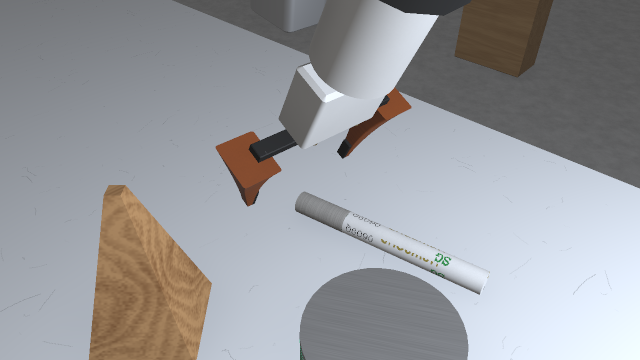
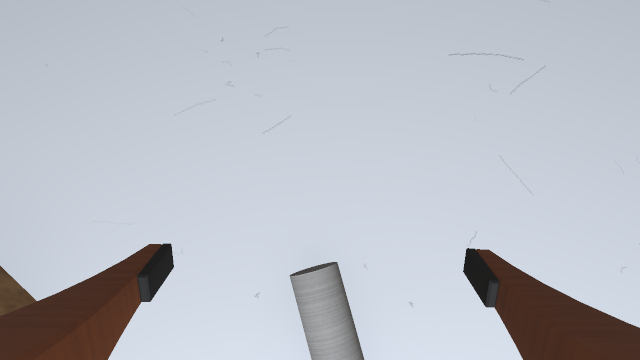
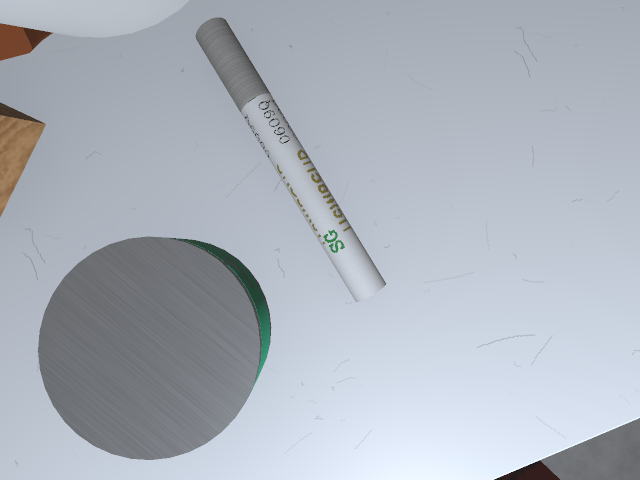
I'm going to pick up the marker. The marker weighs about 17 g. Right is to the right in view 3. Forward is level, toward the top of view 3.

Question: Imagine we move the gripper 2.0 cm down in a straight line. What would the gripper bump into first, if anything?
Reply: Nothing
